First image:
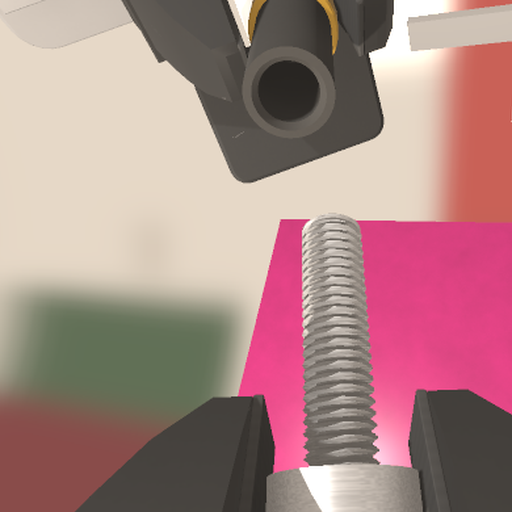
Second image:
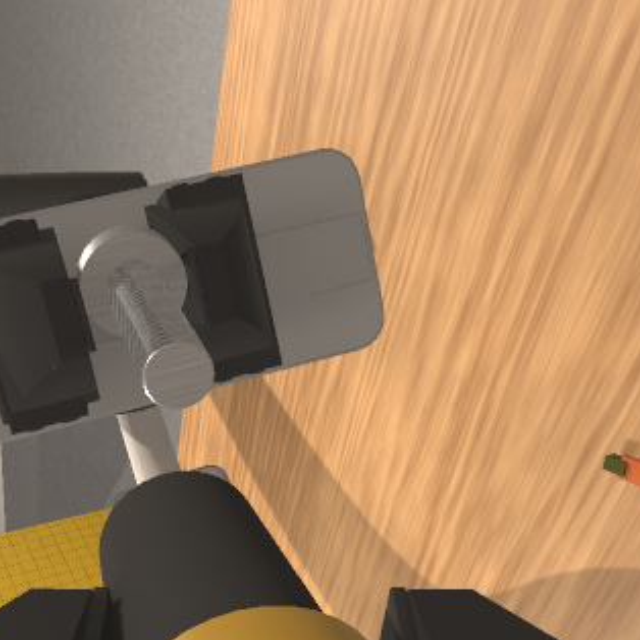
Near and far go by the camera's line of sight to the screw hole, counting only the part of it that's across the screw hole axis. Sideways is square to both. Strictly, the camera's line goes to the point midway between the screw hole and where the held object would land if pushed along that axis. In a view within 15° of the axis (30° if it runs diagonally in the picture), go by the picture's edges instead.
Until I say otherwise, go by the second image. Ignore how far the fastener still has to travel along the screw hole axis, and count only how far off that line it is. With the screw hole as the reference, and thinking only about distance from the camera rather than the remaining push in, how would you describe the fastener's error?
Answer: Closer to the camera than the target
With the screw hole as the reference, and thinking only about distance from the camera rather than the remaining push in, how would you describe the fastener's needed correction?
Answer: Further from the camera
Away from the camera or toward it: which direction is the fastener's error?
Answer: Toward the camera.
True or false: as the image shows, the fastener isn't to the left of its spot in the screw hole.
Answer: True
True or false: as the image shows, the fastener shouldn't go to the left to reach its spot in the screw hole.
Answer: False
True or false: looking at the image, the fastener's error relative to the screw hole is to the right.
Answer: True
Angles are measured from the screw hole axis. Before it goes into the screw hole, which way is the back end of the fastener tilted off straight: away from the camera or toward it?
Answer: The back end is tilted 11° toward the camera.
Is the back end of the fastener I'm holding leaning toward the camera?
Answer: Yes.
